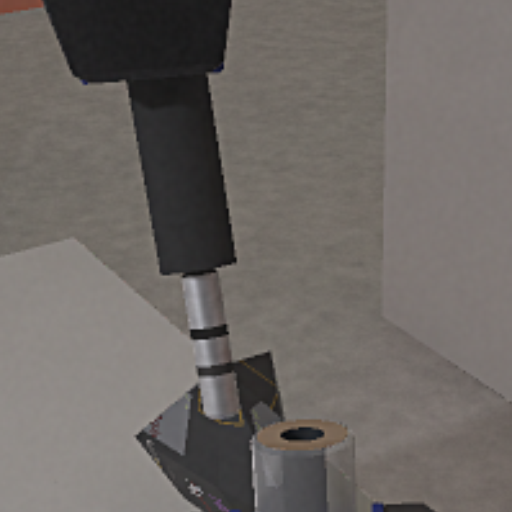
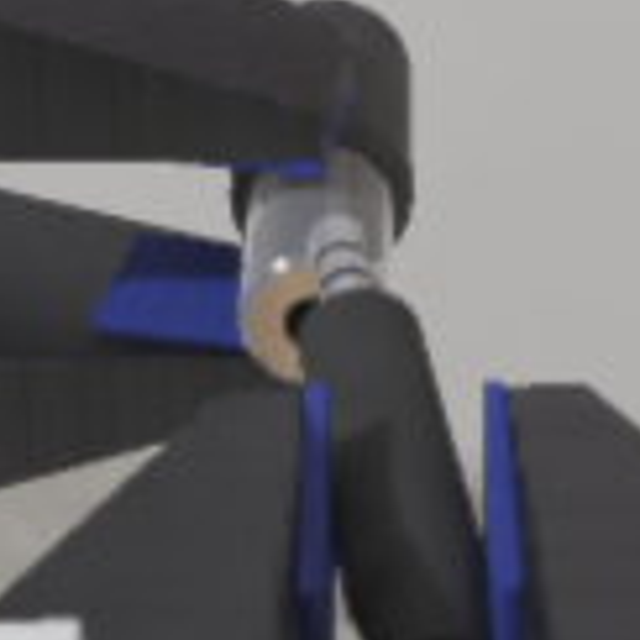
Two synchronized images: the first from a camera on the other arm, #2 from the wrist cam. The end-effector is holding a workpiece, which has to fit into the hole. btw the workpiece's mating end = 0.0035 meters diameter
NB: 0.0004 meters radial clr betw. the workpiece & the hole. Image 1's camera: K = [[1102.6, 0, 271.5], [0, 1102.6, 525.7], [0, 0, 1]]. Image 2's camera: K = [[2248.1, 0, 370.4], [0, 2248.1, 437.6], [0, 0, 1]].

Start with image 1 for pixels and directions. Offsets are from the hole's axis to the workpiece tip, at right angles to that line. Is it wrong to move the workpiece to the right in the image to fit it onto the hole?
No

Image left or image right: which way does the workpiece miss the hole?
Image left

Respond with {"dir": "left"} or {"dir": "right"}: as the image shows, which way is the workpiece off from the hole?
{"dir": "left"}

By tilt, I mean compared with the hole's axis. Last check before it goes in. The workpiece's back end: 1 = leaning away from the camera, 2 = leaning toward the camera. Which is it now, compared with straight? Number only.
1

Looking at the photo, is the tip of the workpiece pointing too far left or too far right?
It's pointing too far right.

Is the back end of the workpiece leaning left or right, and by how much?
Left, 5°

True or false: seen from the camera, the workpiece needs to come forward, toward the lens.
True

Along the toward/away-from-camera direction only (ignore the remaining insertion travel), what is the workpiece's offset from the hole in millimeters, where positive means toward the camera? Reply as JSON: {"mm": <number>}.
{"mm": -1.6}
